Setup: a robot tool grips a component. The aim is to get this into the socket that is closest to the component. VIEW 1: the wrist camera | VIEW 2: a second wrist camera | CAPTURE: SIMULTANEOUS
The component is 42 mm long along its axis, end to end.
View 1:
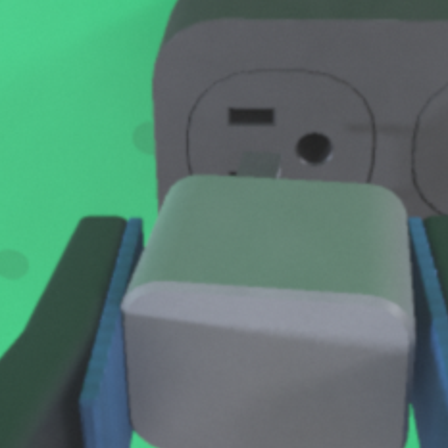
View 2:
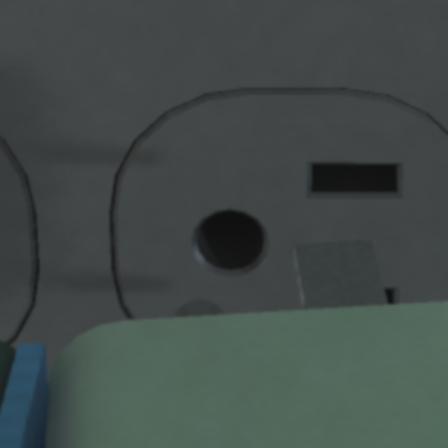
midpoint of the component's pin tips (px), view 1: [294, 191]
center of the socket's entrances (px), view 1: [281, 149]
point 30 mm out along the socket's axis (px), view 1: [282, 254]
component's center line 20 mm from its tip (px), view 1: [282, 266]
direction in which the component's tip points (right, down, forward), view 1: [0.10, -0.33, 0.94]
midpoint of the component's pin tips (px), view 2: [269, 316]
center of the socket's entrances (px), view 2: [296, 243]
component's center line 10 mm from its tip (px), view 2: [280, 392]
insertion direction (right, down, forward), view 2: [0.00, -0.36, 0.93]
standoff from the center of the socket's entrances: 13 mm
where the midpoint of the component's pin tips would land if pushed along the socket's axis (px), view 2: [272, 237]
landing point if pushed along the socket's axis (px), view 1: [292, 152]
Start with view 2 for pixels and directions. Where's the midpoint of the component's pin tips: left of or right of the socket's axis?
left
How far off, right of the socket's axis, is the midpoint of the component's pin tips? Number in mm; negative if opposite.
-2
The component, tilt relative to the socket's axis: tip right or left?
left
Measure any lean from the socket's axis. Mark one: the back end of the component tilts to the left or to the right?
right
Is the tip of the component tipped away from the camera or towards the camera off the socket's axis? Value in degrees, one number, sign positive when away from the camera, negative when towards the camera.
-1
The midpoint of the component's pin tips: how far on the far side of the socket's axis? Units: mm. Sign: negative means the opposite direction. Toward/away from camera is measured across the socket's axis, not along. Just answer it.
-1
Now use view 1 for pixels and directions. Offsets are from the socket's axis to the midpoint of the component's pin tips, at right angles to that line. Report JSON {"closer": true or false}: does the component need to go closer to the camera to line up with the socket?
{"closer": true}
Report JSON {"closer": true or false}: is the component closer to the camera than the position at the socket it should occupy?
{"closer": false}
